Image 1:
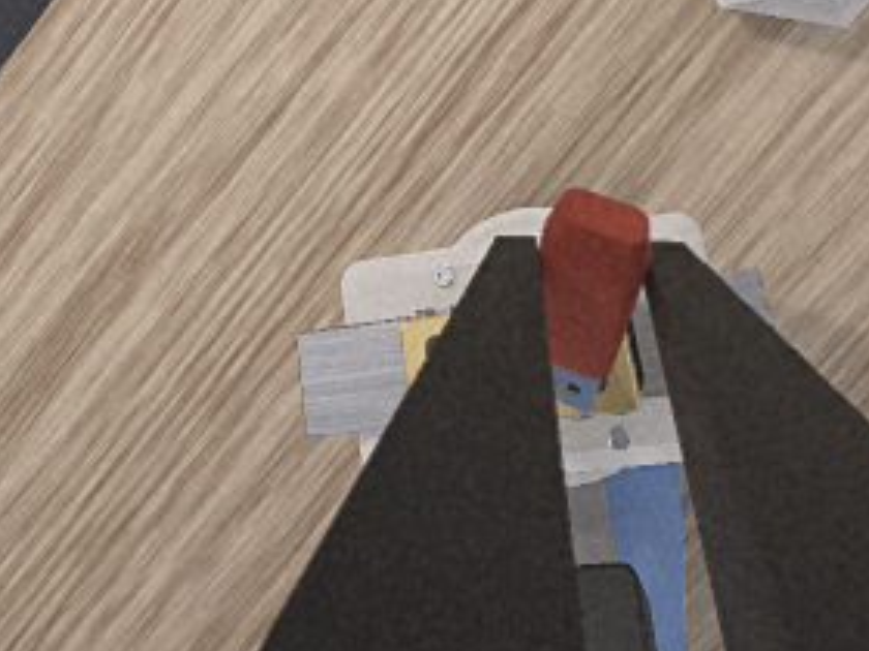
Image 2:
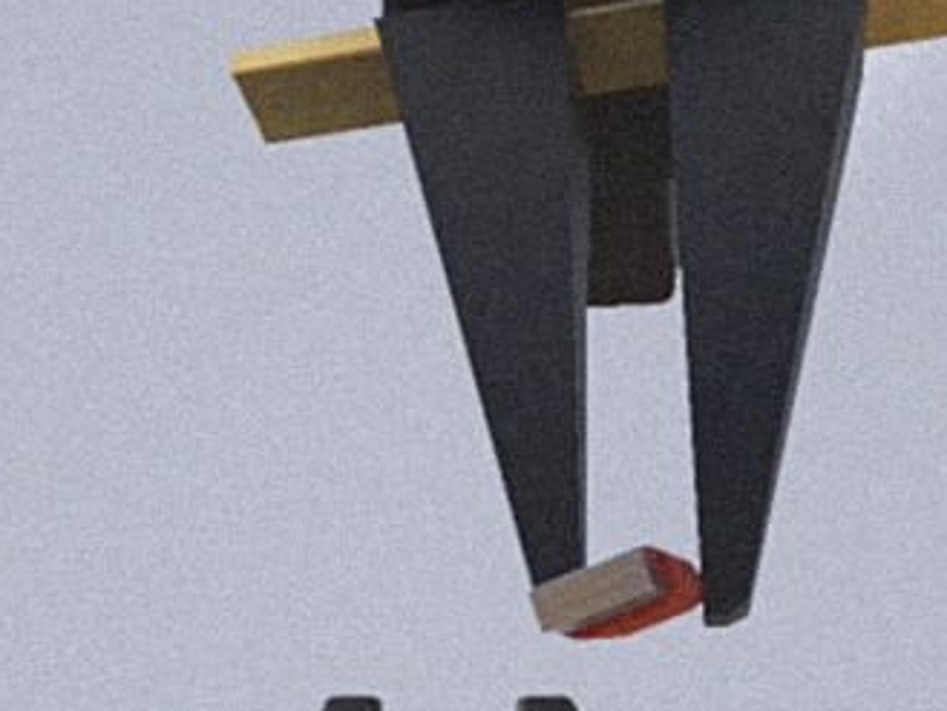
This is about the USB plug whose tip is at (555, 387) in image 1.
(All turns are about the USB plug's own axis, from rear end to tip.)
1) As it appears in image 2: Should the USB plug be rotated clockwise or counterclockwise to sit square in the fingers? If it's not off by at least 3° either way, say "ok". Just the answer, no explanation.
Clockwise
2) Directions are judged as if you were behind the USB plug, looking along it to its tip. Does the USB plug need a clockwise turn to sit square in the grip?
No
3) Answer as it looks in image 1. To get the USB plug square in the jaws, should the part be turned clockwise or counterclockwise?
Counterclockwise
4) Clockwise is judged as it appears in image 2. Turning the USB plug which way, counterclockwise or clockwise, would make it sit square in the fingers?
Clockwise
